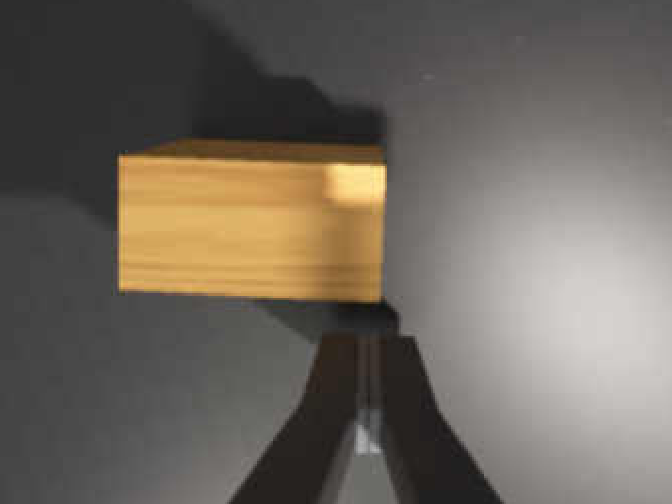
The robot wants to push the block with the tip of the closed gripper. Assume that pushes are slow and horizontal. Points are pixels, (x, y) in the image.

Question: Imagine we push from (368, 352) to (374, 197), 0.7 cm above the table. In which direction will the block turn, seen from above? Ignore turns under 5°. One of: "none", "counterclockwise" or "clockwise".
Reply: counterclockwise

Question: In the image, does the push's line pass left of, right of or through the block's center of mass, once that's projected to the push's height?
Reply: Right of it

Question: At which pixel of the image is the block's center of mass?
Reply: (268, 207)
